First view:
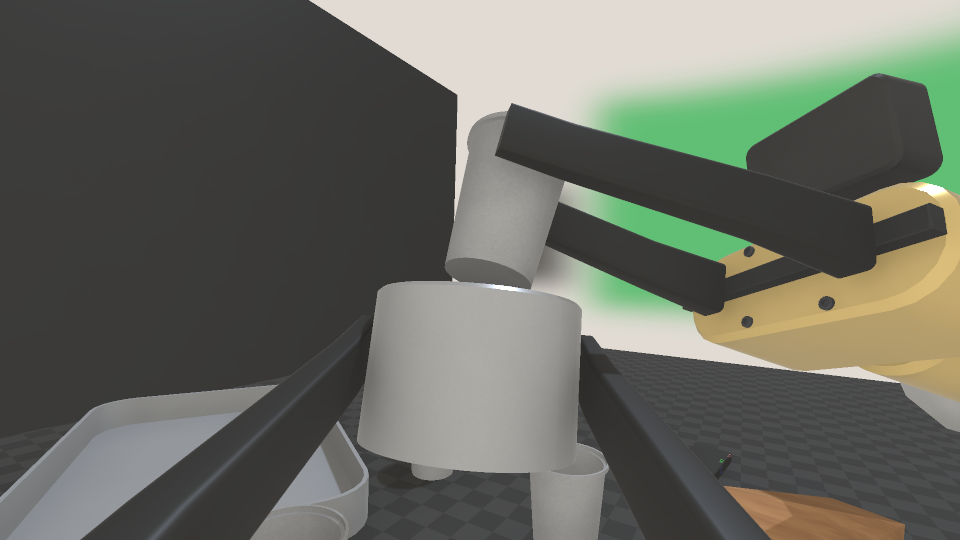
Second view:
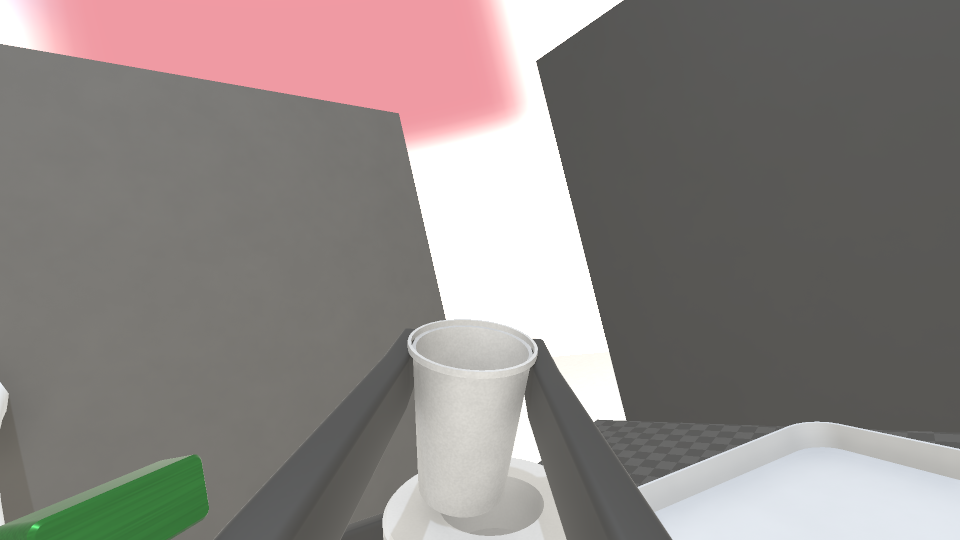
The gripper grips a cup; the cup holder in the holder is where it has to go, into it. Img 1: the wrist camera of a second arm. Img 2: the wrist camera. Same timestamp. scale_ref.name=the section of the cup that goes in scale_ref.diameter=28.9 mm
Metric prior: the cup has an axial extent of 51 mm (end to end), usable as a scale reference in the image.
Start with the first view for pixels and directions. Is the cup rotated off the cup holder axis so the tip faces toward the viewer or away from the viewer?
Toward

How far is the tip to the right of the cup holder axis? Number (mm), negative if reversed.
2.0

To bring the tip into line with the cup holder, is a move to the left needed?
Yes

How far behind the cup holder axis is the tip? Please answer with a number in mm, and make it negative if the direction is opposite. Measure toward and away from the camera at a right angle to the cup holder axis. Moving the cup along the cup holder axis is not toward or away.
-9.6

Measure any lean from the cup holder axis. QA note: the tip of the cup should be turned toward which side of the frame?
Right

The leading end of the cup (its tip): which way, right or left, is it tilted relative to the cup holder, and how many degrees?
Left, 9.3°

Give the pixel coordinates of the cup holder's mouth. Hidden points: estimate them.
(479, 301)

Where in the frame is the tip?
(487, 277)

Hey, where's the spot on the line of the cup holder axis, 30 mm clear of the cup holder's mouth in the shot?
(486, 218)

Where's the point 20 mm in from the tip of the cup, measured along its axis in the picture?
(501, 224)

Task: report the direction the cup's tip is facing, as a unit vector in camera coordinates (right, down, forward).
[-0.25, 0.90, -0.36]

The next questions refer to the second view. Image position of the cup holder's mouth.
(491, 501)

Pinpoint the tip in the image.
(461, 483)

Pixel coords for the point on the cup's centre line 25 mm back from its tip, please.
(467, 417)

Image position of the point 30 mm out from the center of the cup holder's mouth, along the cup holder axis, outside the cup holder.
(488, 414)

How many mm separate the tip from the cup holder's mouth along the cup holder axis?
6.6 mm

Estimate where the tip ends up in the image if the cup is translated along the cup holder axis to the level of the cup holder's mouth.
(462, 502)

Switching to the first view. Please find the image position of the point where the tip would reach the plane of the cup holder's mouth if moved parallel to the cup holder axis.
(485, 297)
